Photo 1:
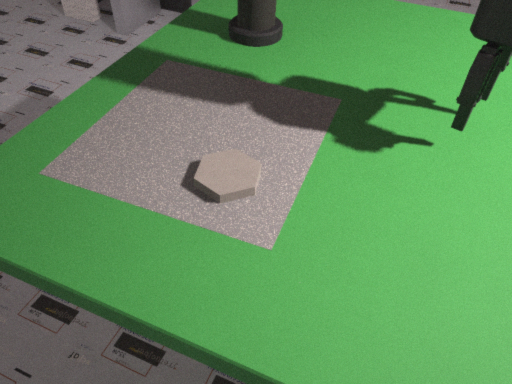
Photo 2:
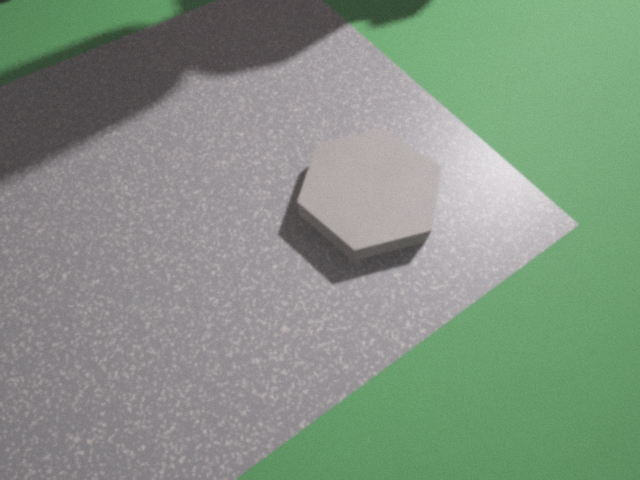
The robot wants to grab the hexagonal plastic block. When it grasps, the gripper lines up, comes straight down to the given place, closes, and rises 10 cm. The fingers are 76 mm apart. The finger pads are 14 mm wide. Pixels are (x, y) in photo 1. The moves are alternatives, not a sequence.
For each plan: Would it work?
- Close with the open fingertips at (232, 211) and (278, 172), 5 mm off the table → No.
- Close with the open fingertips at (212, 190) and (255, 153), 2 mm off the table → No.
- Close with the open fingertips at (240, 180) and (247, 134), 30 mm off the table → No.
